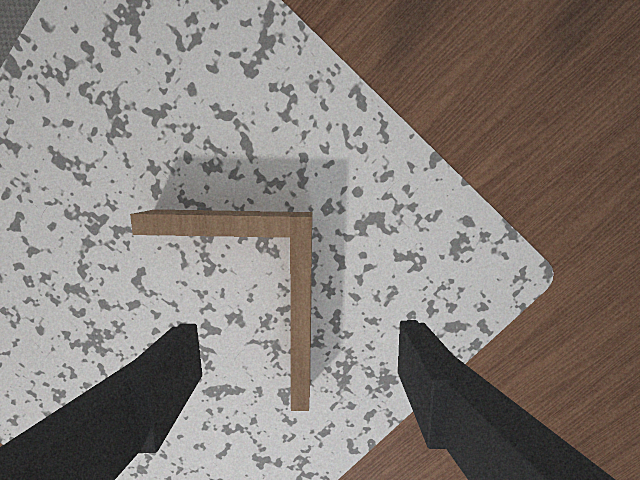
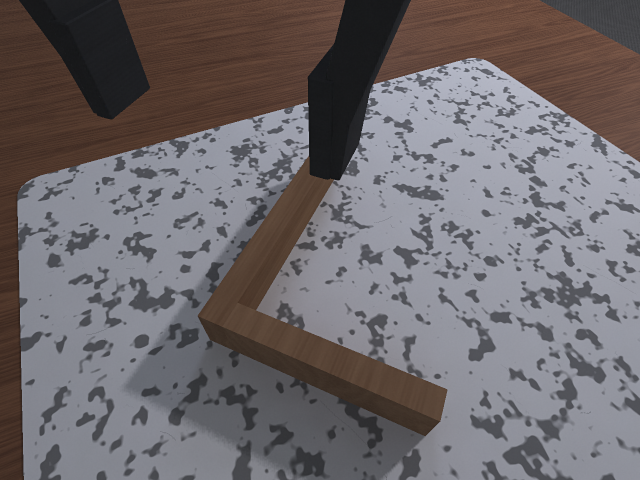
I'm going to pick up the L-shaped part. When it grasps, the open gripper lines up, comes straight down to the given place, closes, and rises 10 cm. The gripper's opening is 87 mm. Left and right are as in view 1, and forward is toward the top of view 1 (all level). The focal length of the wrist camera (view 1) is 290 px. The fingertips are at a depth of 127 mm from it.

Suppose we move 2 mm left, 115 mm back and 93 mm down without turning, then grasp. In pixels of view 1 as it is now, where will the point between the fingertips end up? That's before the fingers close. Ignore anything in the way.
[306, 409]

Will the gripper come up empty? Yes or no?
No

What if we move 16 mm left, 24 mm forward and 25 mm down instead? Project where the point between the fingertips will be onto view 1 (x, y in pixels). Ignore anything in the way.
[269, 277]

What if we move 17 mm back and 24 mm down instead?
[302, 351]

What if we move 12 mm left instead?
[272, 349]

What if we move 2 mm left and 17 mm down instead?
[296, 329]

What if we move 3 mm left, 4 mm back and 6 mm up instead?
[291, 364]

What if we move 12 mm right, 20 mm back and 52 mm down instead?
[323, 329]

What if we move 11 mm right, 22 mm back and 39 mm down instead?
[322, 343]

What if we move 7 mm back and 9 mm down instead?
[300, 351]
